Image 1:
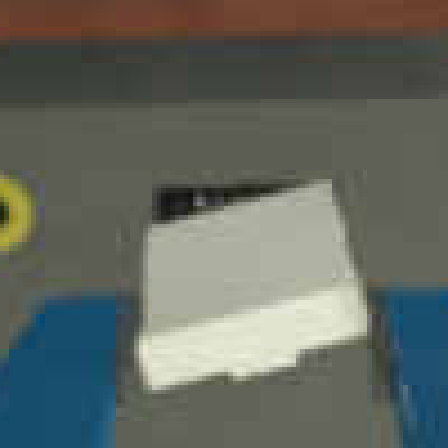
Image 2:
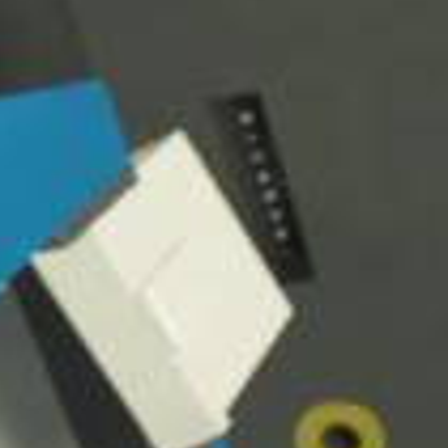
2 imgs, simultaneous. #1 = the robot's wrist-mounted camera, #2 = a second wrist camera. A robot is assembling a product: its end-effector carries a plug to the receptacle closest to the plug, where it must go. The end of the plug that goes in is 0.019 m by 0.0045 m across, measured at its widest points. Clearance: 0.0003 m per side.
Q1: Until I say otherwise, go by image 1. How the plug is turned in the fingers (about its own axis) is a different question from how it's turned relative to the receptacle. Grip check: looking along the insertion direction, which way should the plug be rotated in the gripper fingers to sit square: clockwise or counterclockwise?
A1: Clockwise

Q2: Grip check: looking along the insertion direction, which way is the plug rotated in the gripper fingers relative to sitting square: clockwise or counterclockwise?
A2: Counterclockwise

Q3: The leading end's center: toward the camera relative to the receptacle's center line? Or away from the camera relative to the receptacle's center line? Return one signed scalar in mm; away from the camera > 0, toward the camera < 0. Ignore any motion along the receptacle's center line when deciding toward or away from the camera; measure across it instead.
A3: -1.8

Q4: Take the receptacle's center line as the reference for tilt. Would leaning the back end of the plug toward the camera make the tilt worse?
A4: No

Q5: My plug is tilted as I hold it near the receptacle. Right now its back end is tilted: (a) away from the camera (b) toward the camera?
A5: a

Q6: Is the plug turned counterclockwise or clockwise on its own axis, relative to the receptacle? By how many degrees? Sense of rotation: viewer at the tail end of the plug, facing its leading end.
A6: Counterclockwise, 14 degrees

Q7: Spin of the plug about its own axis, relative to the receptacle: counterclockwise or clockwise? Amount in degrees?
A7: Counterclockwise, 14 degrees

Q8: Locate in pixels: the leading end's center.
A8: (243, 223)

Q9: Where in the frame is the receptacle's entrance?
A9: (247, 206)

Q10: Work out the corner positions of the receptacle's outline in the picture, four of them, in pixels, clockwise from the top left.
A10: (154, 186), (339, 182), (339, 226), (156, 231)

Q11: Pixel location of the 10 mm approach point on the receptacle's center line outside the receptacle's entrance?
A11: (247, 244)

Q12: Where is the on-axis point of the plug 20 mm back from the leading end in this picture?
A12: (251, 314)

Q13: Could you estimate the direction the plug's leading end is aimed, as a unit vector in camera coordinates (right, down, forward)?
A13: [-0.03, -0.46, 0.89]

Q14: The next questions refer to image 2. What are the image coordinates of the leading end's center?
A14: (215, 232)

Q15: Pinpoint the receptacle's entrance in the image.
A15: (262, 192)

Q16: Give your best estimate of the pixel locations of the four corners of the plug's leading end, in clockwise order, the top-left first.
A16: (135, 151), (181, 131), (291, 310), (247, 330)

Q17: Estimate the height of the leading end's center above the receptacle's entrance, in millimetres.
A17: 8.8 mm

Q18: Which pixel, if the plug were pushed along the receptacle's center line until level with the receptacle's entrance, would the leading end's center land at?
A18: (244, 198)

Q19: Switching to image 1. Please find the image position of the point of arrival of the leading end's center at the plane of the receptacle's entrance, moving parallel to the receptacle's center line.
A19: (243, 191)
